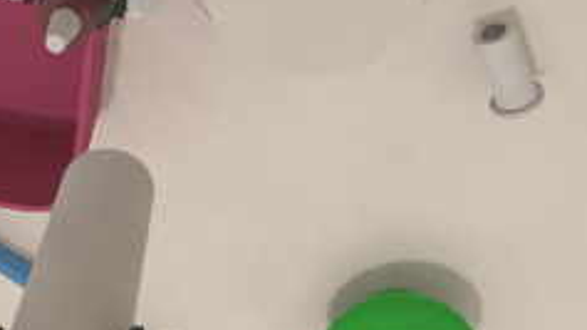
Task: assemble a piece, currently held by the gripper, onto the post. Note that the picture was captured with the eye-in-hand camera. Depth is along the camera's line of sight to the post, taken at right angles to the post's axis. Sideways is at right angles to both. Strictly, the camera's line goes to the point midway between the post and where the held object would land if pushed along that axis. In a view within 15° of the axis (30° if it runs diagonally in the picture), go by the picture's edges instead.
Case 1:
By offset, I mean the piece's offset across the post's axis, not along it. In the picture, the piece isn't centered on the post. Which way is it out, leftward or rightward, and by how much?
Rightward, 14.8 mm
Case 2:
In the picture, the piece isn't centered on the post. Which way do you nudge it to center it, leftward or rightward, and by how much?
Leftward, 14.8 mm
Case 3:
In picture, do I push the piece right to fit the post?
No
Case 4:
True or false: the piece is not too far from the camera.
False
